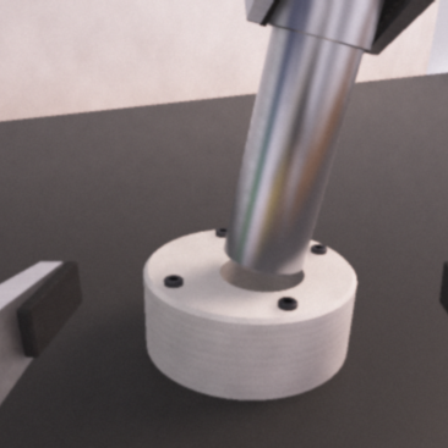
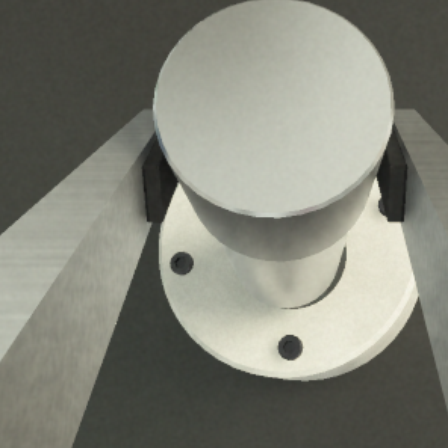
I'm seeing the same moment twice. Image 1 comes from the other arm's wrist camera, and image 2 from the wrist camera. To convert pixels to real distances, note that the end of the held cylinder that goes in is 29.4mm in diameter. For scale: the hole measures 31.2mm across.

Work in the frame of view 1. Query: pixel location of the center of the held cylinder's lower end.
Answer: [262, 261]
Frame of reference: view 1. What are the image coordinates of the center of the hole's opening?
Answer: [262, 272]
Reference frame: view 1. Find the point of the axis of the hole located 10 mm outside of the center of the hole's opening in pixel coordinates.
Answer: [264, 247]
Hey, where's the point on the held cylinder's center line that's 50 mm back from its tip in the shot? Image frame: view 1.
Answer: [297, 122]
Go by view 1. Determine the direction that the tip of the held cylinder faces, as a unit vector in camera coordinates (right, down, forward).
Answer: [-0.24, 0.89, 0.39]
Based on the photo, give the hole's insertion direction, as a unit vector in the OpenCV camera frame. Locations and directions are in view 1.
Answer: [-0.07, 0.88, 0.47]
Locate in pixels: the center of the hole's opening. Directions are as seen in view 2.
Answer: [292, 254]
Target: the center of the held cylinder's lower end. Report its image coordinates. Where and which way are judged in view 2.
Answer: [286, 255]
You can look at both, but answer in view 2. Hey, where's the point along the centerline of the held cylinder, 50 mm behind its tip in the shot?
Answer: [282, 208]
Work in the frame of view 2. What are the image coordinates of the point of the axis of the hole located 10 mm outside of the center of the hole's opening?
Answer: [285, 247]
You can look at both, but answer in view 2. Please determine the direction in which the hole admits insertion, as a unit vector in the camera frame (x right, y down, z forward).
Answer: [0.18, 0.34, 0.92]
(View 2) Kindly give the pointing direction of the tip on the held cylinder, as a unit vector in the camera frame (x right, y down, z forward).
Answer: [0.00, 0.35, 0.94]
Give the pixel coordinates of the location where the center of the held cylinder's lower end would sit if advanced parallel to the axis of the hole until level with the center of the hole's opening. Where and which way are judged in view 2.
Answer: [289, 259]
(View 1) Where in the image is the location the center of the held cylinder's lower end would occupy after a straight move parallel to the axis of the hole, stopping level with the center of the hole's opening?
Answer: [261, 274]
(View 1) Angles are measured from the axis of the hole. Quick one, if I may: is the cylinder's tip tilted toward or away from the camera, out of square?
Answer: Toward
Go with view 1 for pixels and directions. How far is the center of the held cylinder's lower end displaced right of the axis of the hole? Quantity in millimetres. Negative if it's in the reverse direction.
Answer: -0.3
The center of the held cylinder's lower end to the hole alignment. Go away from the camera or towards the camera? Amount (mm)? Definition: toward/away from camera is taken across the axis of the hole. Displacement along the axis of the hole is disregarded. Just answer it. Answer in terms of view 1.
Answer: Away, 1.6 mm
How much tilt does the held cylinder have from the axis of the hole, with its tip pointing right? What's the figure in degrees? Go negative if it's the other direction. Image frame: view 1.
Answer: -10
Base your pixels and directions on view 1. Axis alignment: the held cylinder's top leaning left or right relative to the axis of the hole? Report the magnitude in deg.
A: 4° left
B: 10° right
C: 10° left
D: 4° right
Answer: B
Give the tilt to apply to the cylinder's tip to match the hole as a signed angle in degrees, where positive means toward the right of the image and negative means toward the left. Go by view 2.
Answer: +11°
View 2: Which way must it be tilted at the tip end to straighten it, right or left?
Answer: right
